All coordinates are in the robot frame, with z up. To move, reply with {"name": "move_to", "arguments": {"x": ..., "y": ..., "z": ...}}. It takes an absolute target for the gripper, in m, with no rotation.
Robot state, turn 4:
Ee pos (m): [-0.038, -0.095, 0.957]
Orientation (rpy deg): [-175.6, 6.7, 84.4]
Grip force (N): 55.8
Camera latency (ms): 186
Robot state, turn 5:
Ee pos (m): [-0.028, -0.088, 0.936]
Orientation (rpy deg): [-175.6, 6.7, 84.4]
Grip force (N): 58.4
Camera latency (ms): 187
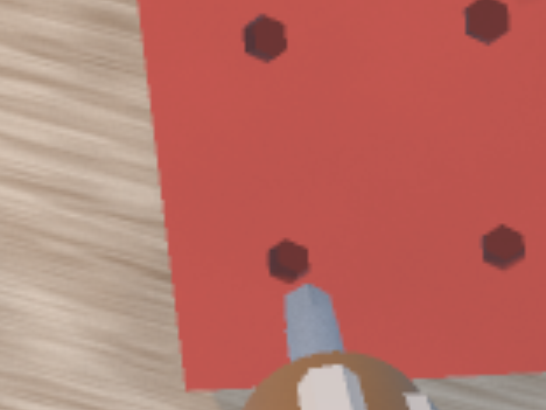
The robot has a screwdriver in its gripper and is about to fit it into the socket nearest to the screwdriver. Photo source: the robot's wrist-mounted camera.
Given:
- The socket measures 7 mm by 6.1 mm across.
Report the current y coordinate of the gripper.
-0.088 m
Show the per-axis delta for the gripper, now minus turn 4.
[0.010, 0.007, -0.021]
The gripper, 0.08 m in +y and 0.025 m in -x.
{"name": "move_to", "arguments": {"x": -0.053, "y": -0.008, "z": 0.936}}
